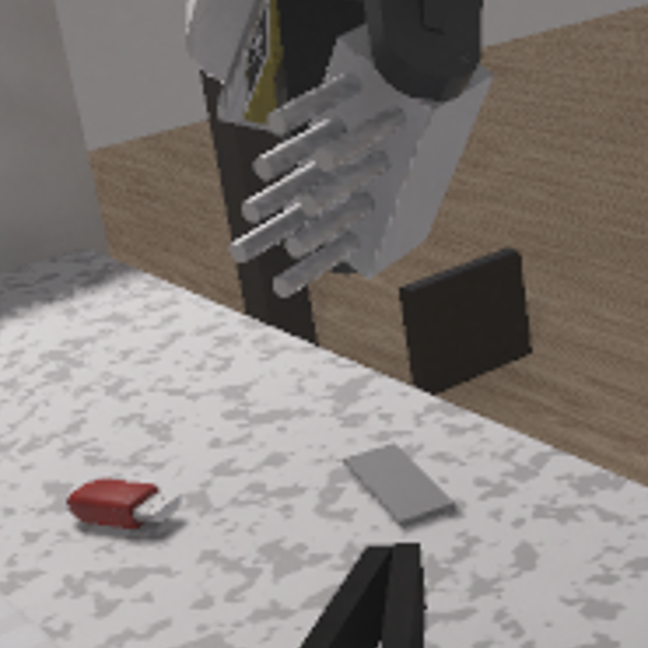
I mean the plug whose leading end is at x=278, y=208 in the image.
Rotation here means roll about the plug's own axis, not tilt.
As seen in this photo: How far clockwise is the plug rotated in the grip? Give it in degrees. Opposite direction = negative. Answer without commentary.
-7
